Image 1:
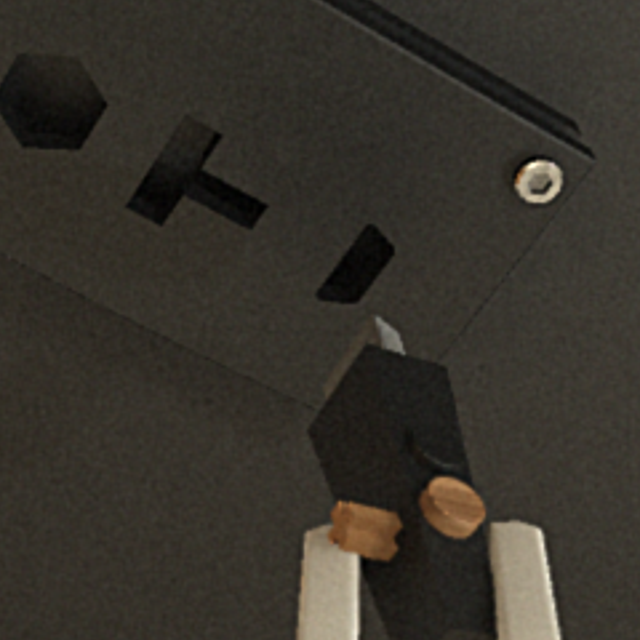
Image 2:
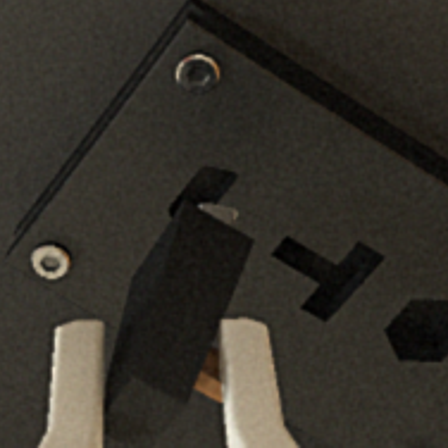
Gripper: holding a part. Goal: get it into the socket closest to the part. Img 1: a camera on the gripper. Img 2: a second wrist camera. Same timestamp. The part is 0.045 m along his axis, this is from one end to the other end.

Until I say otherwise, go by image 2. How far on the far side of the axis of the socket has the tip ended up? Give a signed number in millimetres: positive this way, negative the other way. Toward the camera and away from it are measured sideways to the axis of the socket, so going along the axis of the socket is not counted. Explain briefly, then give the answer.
Image 2: tip at (200, 234), socket at (199, 197)
Image 1: tip at (363, 354), socket at (358, 269)
Let g be the gap along the axis, d the offset away from image 2's camera, and s the offset to the right in image 2
s ≈ 0.6 mm
In image 2 it looks 5.1 mm out along the axis: 0.48 g + 0.88 d = 5.1
In image 1 it looks 10.0 mm out along the axis: 0.54 g - 0.83 d - 0.13 s = 10.0
Solving: g = 15.0 mm, d = -2.4 mm
Answer: -2.4
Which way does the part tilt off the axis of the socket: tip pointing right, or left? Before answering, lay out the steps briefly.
Tip at (200, 234)
30 mm back along its center line: (163, 346)
If it were straight, that would be at (191, 366)
The difference has a component of 28.8 px left
At about 9.07 px/mm, that's 28.8 / 9.07 = 3.2 mm
Its tail end leans asin(3.2 / 30) = 6° that way, so its tip points right
Answer: Right
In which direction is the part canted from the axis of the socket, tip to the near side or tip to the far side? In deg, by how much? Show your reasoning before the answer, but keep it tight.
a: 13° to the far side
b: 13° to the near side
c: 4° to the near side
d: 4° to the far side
If it were straight, the part would be seen about 30° from end-on
It's seen about 26° from end-on
Its tail end leans 30 - 26 = 4° to the near side, so its tip points to the far side
Answer: d
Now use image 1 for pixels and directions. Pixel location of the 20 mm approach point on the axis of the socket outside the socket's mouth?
(372, 362)
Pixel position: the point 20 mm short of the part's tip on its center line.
(399, 475)
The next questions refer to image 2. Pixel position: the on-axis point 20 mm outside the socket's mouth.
(193, 268)
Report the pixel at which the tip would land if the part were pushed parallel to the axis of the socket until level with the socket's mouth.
(204, 183)
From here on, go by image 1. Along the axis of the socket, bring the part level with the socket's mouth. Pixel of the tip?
(353, 285)
